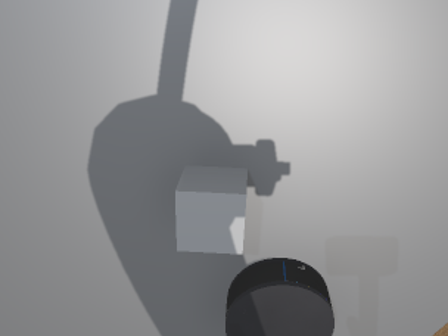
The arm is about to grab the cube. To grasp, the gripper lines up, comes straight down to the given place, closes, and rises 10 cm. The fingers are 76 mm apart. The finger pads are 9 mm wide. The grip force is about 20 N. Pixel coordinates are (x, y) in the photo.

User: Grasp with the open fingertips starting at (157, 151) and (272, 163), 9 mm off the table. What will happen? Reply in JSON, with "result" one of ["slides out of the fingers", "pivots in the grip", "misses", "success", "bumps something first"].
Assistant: {"result": "misses"}
